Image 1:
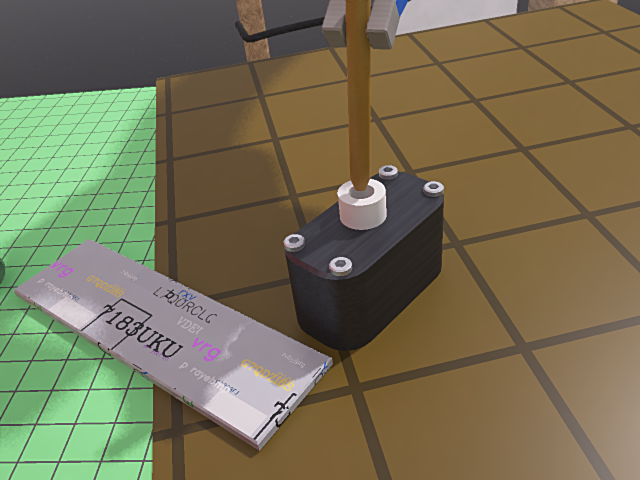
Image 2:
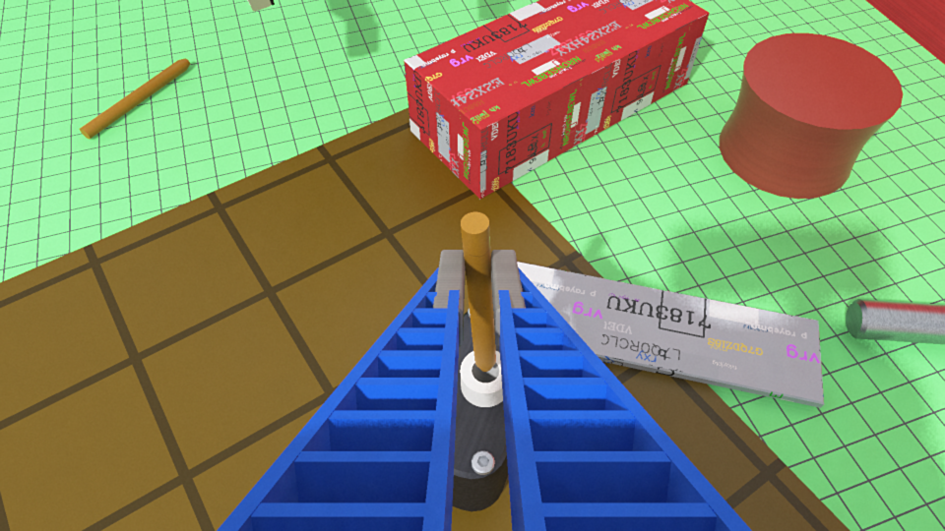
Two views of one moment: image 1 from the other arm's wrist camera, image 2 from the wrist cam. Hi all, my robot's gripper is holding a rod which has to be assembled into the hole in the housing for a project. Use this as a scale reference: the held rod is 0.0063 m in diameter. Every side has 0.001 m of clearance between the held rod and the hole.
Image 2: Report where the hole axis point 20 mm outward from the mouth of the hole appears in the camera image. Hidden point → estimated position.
(486, 336)

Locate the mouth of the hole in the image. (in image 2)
(485, 370)

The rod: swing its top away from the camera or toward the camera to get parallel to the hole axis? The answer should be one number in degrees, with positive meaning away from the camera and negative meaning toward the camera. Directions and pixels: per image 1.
1

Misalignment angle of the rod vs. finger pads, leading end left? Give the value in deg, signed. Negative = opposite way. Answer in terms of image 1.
3

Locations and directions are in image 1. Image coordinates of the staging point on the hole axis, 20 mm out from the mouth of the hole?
(357, 135)

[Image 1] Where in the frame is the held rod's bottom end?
(360, 187)

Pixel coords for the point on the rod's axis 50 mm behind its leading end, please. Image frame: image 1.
(358, 29)

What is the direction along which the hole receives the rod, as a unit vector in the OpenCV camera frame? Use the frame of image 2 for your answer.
[0.00, 0.59, 0.81]

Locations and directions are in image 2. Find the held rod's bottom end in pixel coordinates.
(485, 365)

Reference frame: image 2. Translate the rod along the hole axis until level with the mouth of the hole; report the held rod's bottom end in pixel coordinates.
(485, 368)

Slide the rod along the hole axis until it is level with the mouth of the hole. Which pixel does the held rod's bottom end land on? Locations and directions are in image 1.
(360, 192)

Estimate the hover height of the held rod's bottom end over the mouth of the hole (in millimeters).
1.8 mm

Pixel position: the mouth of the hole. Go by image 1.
(361, 191)

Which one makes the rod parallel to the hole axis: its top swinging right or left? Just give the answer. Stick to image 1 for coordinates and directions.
left

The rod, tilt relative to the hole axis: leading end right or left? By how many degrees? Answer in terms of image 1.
left, 3 degrees
